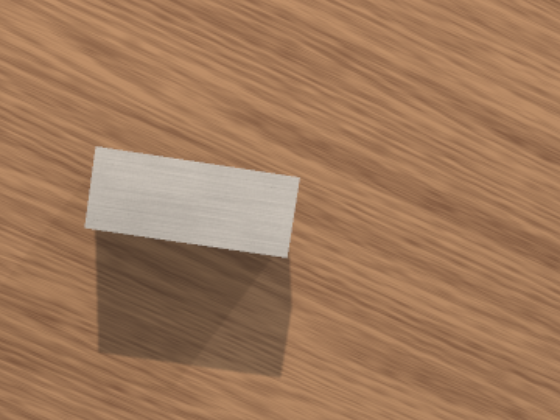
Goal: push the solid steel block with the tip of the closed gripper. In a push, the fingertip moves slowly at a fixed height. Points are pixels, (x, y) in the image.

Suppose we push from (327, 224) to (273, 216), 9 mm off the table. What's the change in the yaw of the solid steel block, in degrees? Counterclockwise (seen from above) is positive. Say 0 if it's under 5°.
0
